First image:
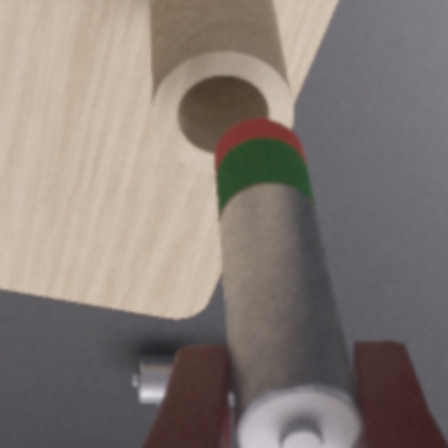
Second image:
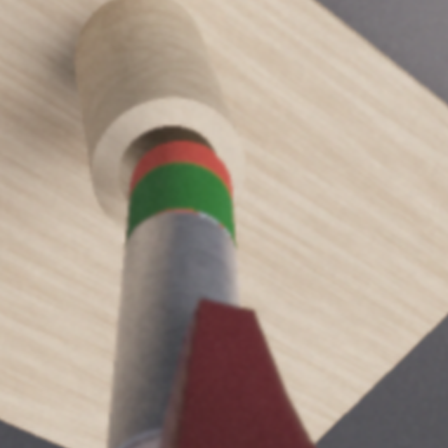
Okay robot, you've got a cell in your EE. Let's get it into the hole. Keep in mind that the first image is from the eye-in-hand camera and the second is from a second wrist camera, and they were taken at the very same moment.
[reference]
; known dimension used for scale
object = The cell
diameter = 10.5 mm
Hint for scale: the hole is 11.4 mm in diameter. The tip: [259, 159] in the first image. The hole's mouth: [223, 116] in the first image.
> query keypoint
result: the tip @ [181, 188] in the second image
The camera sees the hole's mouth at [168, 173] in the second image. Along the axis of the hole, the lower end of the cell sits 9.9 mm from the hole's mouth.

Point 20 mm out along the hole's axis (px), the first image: [235, 227]
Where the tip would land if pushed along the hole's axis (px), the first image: [251, 108]
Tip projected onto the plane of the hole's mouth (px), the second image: [169, 142]

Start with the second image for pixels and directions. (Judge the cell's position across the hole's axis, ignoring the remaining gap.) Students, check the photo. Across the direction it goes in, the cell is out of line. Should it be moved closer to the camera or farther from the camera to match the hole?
Farther

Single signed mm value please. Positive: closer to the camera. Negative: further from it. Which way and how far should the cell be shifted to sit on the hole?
-4
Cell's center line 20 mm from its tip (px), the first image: [274, 261]

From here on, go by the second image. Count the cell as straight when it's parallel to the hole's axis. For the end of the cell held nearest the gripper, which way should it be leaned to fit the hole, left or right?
right

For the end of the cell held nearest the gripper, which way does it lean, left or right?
left
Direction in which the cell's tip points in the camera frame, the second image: [0.00, -0.68, 0.74]
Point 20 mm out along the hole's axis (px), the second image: [194, 274]
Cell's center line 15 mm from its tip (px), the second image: [180, 267]

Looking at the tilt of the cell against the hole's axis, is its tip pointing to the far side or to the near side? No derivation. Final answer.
Far side

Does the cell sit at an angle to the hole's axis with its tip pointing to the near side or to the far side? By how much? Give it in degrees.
3.5° to the far side

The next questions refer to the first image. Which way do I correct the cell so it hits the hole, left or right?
left

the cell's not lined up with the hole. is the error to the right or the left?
to the right

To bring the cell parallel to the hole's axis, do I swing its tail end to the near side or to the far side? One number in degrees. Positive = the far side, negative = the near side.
8.2

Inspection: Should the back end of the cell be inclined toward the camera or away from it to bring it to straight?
The back end should be inclined 8.2° away from the camera.
